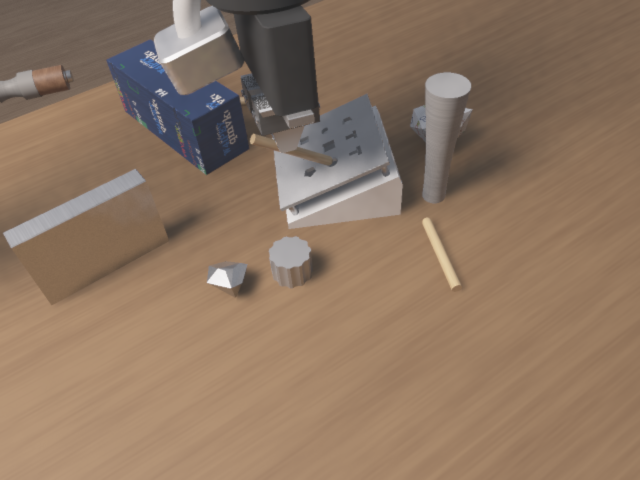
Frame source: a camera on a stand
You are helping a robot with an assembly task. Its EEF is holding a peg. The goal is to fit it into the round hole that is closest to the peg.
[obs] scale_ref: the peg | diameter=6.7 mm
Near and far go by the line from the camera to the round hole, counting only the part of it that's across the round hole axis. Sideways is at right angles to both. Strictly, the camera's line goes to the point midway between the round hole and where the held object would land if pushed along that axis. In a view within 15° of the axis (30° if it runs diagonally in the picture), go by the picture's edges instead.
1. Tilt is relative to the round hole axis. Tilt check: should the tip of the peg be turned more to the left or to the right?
left
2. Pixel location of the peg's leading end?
(331, 161)
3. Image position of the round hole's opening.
(332, 162)
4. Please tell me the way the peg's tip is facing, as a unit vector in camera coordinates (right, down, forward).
[0.82, 0.15, 0.55]
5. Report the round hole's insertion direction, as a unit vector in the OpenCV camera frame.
[0.43, 0.56, 0.71]
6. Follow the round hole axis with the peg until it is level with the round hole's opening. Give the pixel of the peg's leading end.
(332, 162)
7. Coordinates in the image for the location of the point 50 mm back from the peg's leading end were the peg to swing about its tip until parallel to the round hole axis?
(299, 109)
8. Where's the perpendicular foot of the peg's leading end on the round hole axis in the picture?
(331, 161)
